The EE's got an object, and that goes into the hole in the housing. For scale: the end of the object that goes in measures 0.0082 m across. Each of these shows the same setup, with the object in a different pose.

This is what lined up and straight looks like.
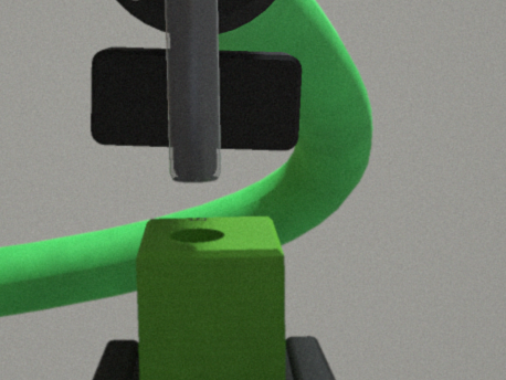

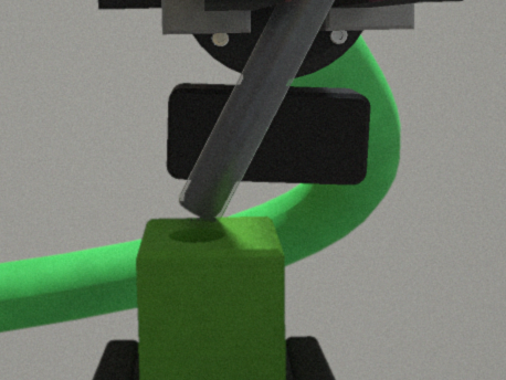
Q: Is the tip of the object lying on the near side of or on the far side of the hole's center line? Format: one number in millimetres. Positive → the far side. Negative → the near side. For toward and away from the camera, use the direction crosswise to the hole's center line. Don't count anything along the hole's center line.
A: 9
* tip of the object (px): [198, 211]

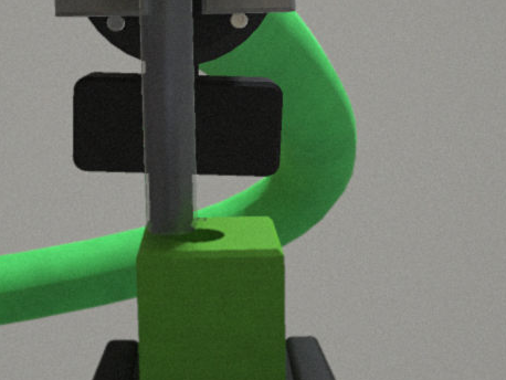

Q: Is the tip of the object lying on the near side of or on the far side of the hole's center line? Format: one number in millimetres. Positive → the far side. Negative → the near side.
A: 0
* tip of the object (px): [171, 229]

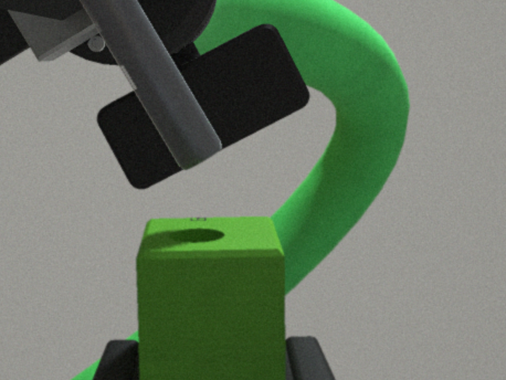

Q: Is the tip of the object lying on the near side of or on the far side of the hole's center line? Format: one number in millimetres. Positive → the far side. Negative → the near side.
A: 8
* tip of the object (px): [203, 158]

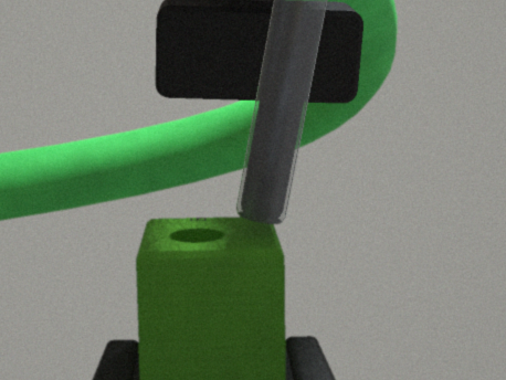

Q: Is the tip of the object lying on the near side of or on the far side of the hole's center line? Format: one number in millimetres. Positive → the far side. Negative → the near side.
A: 1
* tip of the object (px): [259, 217]

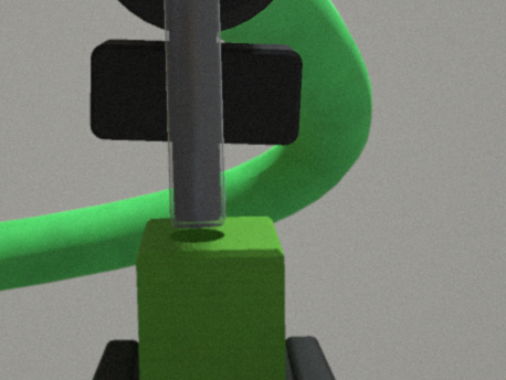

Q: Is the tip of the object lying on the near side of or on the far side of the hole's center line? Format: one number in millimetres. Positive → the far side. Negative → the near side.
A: -11
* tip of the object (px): [198, 225]

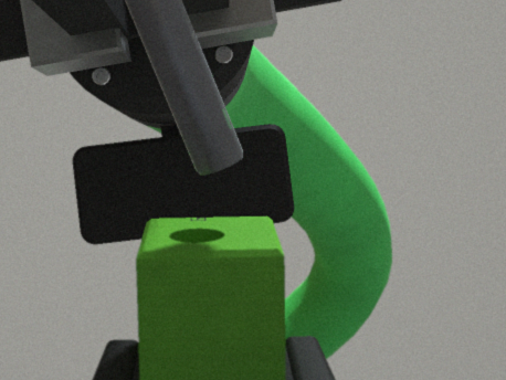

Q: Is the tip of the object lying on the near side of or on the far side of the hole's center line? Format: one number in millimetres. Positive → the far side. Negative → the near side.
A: 1
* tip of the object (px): [221, 165]

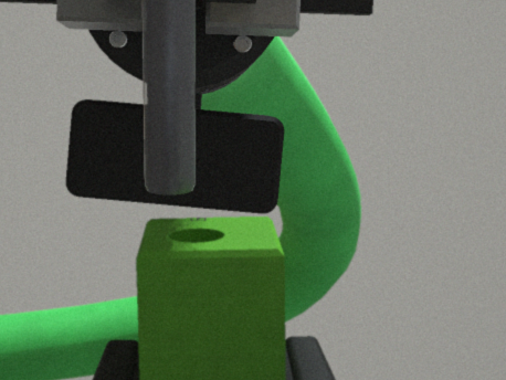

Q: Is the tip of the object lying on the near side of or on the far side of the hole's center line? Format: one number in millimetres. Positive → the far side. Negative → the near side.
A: 1
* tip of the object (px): [170, 189]
